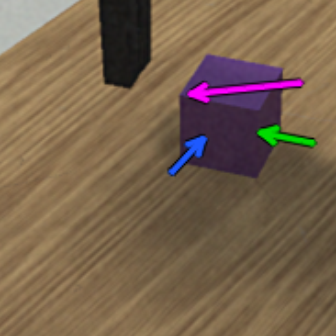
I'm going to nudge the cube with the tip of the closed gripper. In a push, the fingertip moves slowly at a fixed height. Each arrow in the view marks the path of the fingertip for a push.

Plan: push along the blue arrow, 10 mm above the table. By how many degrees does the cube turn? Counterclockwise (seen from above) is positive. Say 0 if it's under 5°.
-14
